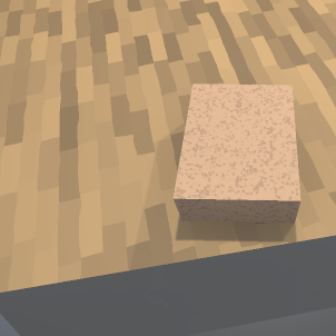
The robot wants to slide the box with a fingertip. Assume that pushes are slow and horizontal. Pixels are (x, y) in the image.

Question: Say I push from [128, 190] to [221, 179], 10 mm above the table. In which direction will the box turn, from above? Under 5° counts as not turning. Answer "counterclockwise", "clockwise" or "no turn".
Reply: counterclockwise
